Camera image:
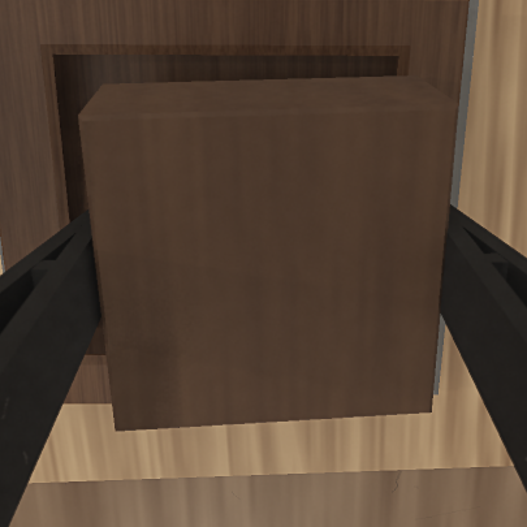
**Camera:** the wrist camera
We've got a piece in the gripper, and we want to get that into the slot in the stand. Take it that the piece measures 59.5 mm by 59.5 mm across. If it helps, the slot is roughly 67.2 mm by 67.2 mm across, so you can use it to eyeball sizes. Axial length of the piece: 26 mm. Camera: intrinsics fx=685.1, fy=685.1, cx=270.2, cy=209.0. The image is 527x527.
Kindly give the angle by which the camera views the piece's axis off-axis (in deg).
22.8 deg
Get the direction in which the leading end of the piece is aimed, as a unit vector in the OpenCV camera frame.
[-0.07, -0.36, 0.93]
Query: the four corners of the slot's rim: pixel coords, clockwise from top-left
(51, 54), (399, 56), (379, 357), (82, 357)
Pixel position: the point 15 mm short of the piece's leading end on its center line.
(269, 254)
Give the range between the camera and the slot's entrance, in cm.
14.4 cm
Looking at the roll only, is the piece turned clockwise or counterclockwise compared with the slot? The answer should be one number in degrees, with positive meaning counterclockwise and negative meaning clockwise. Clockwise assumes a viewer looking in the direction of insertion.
1.1
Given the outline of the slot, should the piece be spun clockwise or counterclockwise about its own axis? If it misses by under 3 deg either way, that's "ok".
ok
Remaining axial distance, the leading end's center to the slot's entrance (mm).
3 mm
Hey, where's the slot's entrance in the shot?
(228, 218)
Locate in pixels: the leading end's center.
(264, 223)
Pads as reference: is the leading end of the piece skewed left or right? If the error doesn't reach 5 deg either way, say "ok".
ok
